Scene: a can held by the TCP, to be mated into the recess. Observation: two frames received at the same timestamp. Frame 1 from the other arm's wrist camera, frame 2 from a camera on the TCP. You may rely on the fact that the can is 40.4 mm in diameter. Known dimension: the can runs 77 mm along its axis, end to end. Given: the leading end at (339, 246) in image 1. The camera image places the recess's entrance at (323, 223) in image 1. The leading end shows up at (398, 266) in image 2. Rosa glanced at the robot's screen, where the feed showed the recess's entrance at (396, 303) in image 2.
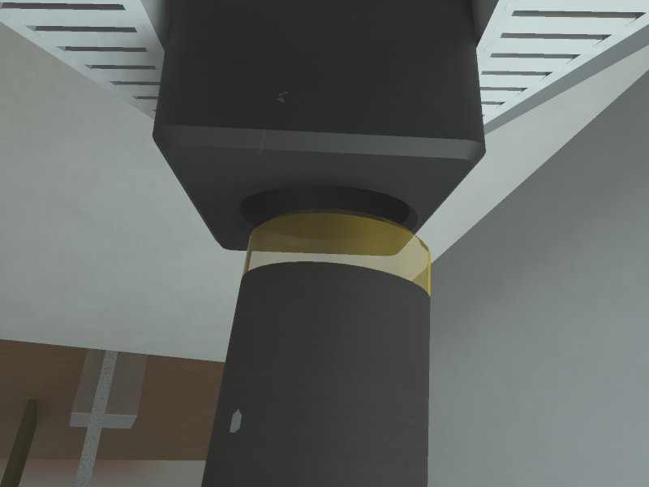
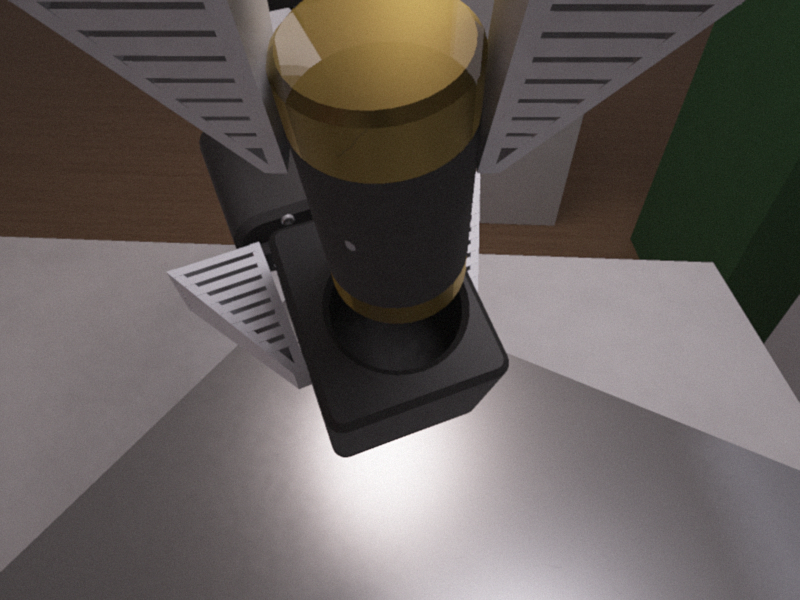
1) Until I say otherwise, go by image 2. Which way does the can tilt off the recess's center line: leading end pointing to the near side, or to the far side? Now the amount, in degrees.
3° to the near side

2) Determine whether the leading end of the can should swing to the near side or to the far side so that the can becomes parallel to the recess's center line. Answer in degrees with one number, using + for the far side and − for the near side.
+3

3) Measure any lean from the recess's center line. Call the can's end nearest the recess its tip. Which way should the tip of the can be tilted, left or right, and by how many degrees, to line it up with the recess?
Left, 8 degrees

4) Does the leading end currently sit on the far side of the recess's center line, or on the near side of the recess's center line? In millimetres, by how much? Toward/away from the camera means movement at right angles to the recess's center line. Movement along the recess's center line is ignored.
8.6 mm to the far side

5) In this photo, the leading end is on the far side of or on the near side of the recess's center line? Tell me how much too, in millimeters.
8.6 mm to the far side

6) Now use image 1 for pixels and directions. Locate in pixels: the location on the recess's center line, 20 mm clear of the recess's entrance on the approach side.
(322, 302)

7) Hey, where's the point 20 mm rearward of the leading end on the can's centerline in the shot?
(330, 333)

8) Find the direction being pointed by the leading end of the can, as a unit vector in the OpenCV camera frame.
[0.11, -0.91, 0.39]

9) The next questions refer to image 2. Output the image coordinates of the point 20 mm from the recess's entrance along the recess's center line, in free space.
(401, 274)

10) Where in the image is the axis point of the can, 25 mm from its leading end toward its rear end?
(393, 216)

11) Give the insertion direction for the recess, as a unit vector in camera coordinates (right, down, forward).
[-0.07, 0.41, 0.91]

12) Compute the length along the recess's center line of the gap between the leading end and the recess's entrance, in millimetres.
8.2

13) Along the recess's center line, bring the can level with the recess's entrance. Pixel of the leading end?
(397, 278)

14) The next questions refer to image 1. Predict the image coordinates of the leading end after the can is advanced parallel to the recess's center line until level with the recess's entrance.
(339, 212)
